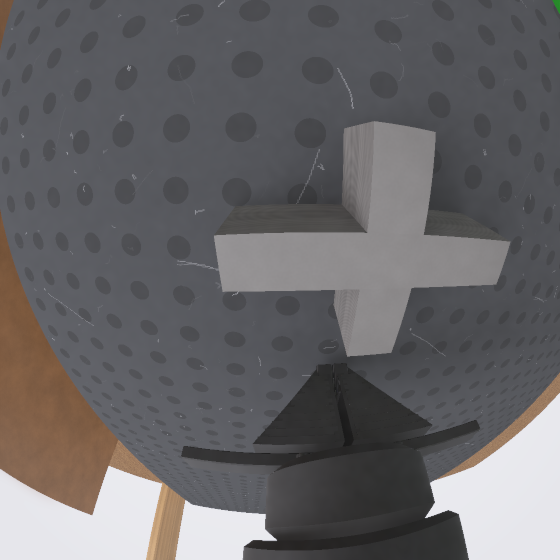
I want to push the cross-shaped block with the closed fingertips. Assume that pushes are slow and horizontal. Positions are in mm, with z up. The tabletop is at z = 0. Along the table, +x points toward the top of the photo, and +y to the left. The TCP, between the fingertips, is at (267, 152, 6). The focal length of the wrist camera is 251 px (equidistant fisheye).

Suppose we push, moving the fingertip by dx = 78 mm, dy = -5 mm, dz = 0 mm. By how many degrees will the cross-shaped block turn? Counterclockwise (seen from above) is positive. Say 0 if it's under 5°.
0

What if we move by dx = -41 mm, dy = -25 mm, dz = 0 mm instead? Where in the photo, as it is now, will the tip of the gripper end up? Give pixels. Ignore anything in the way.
(359, 408)
